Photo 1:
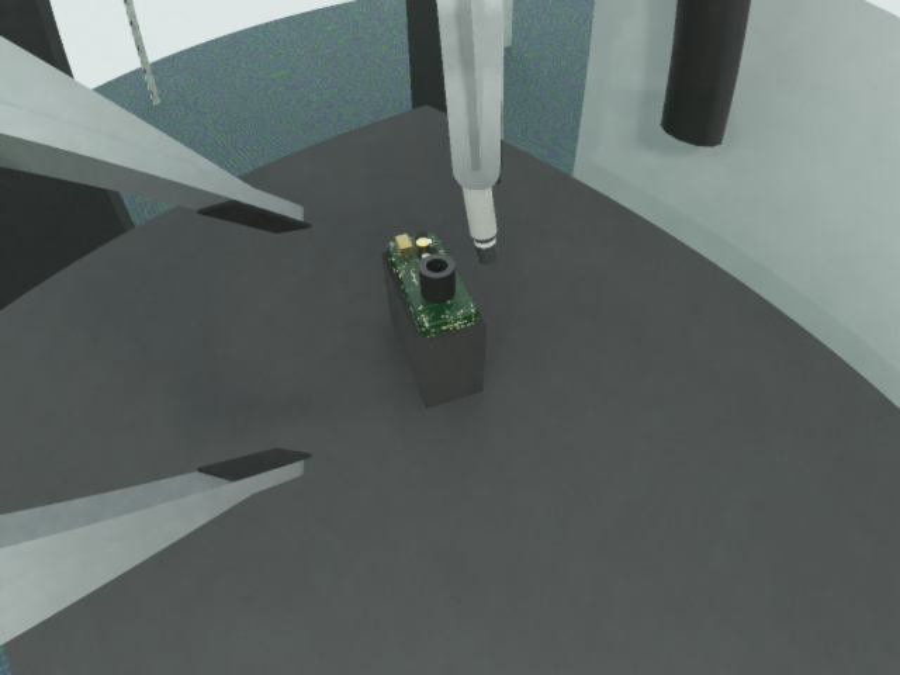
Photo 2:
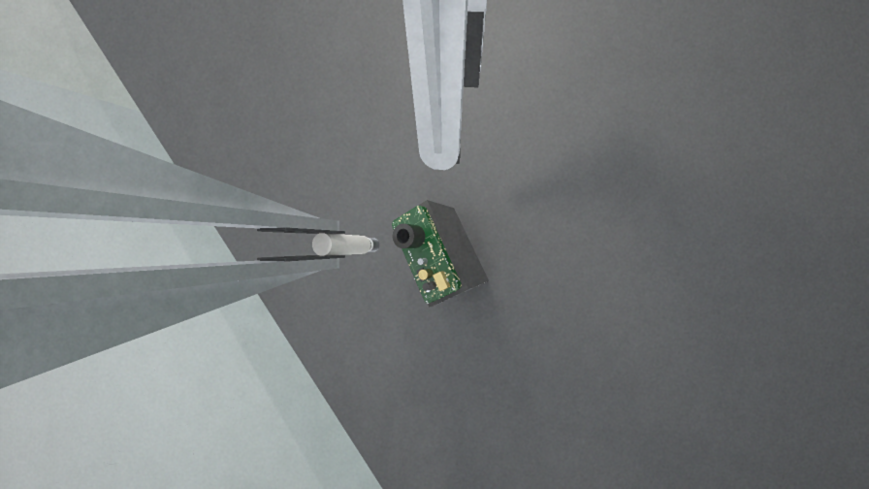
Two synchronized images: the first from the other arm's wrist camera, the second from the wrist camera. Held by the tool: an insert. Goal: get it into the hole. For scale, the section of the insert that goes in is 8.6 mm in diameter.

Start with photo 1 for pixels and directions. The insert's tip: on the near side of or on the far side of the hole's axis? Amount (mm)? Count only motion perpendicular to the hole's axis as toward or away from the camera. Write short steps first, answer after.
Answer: Photo 1: tip at [487, 258], hole at [436, 265]
Photo 2: tip at [373, 244], hole at [403, 236]
Let g be the gap along the axis, d the offset away from photo 1's camera, and s the offset to the right in photo 1
s ≈ 21.1 mm
In photo 1 it looks 2.1 mm out along the axis: 0.76 g + 0.65 d - 0.04 s = 2.1
In photo 2 it looks 6.5 mm across the axis (down is positive): 0.99 d + 0.16 s = 6.5
Solving: g = 1.2 mm, d = 3.2 mm
=> far side, 3.2 mm
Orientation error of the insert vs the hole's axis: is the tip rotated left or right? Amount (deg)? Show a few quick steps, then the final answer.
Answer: Tip at [487, 258]
30 mm back along its center line: [478, 198]
If it were straight, that would be at [490, 197]
The difference has a component of 12.0 px left
At about 2.65 px/mm, that's 12.0 / 2.65 = 4.5 mm
Its rear end leans asin(4.5 / 30) = 9° that way, so its tip points right
=> right, 9 degrees
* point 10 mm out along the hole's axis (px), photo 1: [436, 246]
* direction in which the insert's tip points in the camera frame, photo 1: [0.17, 0.65, 0.74]
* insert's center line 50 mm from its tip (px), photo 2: [324, 244]
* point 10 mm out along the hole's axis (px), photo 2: [394, 235]
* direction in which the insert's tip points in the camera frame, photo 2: [0.28, 0.01, 0.96]
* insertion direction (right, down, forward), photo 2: [0.42, 0.00, 0.91]
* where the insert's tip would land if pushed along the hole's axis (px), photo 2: [374, 244]
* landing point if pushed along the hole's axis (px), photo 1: [487, 260]
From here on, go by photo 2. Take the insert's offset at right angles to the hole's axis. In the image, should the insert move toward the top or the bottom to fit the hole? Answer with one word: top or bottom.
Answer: top
